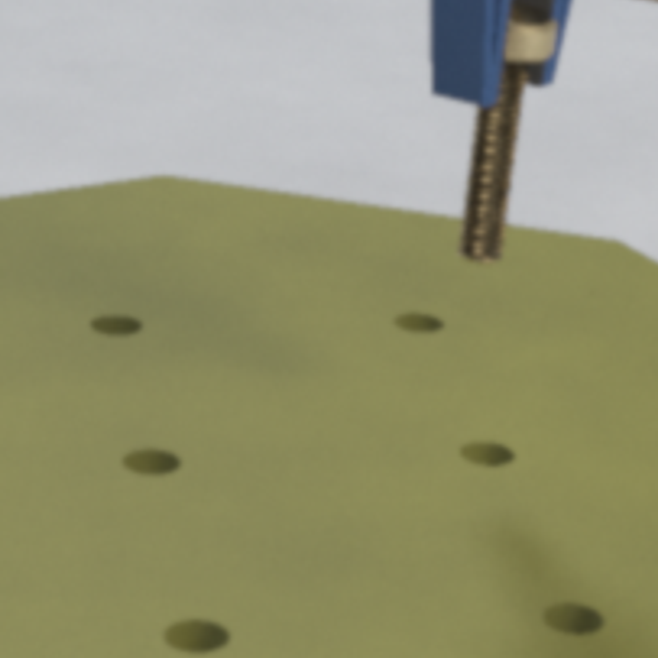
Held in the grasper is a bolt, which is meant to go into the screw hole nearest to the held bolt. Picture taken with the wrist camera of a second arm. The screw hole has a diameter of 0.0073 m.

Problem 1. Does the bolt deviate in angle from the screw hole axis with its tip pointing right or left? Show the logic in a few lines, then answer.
Tip at [479, 255]
30 mm back along its center line: [509, 26]
If it were straight, that would be at [499, 24]
The difference has a component of 9.9 px right
At about 8.25 px/mm, that's 9.9 / 8.25 = 1.2 mm
Its top leans asin(1.2 / 30) = 2° that way, so its tip points left
Answer: left
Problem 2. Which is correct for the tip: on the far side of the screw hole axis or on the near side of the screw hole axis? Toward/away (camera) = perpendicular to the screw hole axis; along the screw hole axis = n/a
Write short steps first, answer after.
Tip at [479, 255], screw hole at [487, 453]
Gap along the axis ≈ 25.4 mm
Pushed straight in, it lands at [463, 435]
Its miss has a component of 16.4 px to the far side
Scale that way ≈ 3.27 px/mm
Offset = 16.4 / 3.27 = 5.0 mm
Answer: far side
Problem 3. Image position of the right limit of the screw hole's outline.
[514, 456]
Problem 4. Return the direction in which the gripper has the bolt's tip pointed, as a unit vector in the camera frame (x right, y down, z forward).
[-0.15, 0.86, 0.48]
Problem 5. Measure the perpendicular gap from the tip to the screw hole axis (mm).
6.0 mm
